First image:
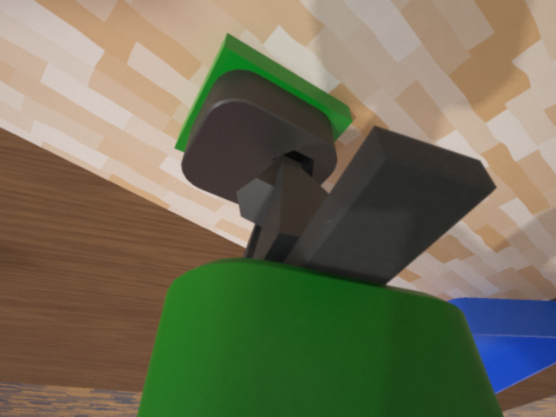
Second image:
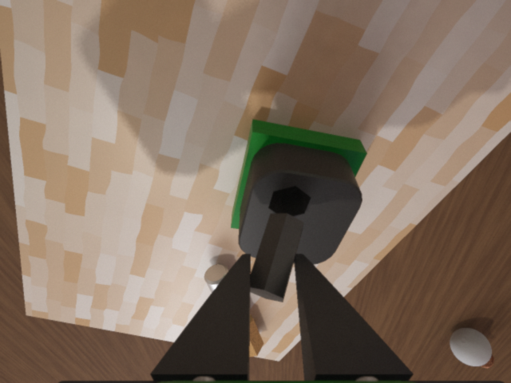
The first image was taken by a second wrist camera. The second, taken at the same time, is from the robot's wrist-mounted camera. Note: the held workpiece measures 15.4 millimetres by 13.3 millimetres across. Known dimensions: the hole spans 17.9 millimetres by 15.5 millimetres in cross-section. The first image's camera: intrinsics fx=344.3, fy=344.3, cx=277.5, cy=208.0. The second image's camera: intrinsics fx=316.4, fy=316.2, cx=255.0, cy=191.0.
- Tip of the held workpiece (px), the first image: (284, 175)
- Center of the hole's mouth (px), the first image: (292, 168)
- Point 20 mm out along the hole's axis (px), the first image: (294, 207)
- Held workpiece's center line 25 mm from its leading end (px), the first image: (264, 198)
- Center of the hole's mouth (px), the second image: (289, 202)
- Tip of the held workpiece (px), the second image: (286, 221)
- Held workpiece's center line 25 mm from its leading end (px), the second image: (268, 283)
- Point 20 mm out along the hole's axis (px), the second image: (294, 239)
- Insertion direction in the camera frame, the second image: [0.00, -0.63, 0.78]
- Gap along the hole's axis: 6.7 mm
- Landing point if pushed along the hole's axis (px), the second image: (285, 210)
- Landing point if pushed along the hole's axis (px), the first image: (284, 163)
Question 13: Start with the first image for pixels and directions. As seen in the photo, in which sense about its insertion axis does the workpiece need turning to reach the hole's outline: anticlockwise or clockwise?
clockwise
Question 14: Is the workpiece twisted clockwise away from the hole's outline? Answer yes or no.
No
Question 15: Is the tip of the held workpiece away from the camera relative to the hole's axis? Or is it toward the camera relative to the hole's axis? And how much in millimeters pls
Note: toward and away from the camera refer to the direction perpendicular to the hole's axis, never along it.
Toward, 2.8 mm
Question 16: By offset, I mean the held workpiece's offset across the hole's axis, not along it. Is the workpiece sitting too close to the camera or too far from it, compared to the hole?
Too close
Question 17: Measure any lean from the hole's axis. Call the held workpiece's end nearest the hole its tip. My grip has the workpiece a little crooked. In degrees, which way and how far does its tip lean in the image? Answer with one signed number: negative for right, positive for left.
-13°
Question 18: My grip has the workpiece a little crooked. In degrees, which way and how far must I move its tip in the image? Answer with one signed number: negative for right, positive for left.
13°
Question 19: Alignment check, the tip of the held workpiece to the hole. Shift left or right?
Right
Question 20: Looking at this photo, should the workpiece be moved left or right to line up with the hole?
It should be moved right.
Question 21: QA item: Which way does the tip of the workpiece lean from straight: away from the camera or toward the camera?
The tip leans 26° away from the camera.
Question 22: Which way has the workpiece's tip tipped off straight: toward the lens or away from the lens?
Away from the lens, by 26°.
